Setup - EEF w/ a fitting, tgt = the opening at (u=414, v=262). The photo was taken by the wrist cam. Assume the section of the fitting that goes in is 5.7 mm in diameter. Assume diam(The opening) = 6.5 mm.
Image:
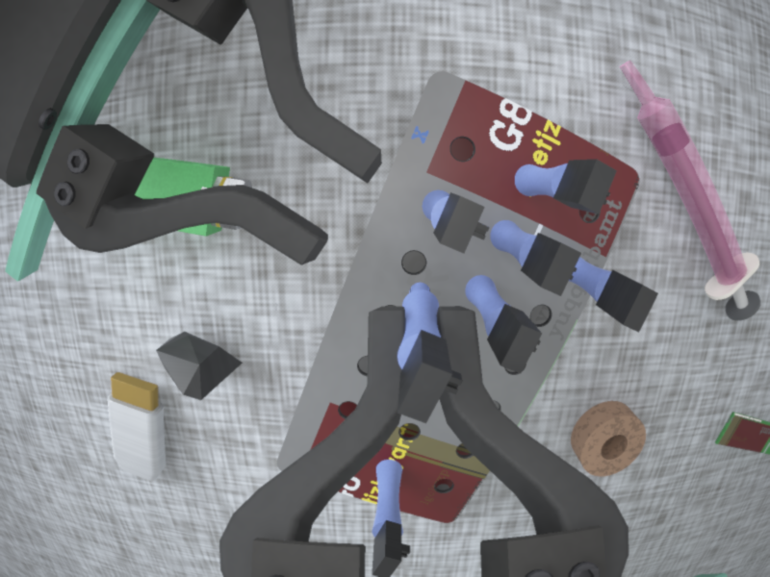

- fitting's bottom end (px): (419, 292)
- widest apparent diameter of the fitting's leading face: 21 px
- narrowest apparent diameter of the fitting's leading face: 20 px
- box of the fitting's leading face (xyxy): [409, 282, 430, 302]
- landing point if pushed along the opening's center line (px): (418, 287)

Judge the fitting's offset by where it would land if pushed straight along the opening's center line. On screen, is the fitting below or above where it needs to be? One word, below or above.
below

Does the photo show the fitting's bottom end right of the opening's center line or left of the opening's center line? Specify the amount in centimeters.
right, 0.15 cm
